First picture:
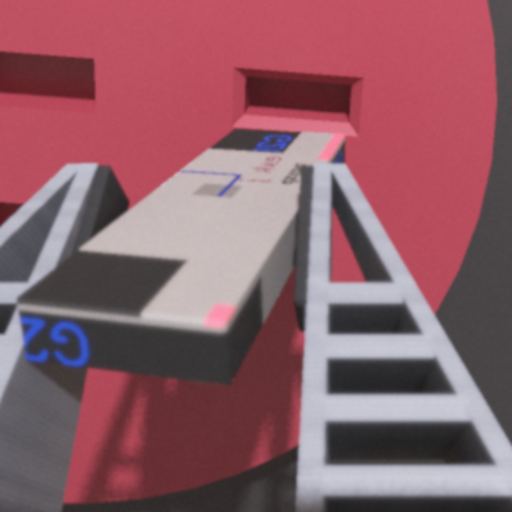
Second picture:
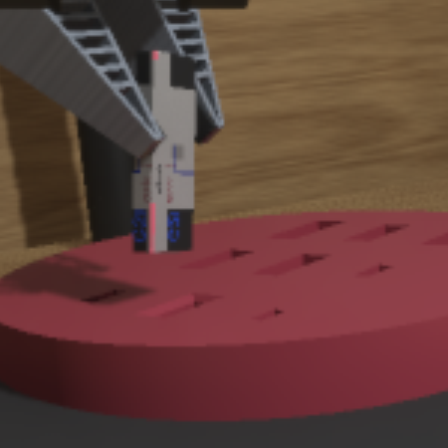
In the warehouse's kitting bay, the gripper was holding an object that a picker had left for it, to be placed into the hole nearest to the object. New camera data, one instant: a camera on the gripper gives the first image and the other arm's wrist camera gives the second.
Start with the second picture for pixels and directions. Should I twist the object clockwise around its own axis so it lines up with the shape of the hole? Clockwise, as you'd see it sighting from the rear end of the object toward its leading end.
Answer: yes
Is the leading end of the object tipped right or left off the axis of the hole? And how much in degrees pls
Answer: 7° left
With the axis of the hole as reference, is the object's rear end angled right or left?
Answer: right
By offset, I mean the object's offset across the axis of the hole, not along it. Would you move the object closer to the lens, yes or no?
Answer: Yes
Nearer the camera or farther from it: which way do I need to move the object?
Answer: Nearer the camera.
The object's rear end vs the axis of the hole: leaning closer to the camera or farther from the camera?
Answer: farther
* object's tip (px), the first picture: (290, 148)
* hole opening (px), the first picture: (297, 102)
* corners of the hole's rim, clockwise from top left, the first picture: (243, 78), (352, 87), (349, 125), (242, 117)
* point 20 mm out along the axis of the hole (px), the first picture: (287, 134)
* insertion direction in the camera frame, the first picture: [0.00, -0.29, 0.96]
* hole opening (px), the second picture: (179, 305)
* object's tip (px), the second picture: (162, 251)
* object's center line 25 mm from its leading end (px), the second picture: (164, 161)
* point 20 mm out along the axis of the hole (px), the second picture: (172, 234)
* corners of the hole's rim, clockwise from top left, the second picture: (144, 312), (193, 295), (214, 297), (165, 315)
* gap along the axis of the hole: 15 mm
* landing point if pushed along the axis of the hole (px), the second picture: (168, 304)
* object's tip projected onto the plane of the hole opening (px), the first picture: (297, 122)
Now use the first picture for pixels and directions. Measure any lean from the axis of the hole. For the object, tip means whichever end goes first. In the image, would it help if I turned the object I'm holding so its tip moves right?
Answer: No
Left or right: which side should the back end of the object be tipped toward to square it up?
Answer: Right
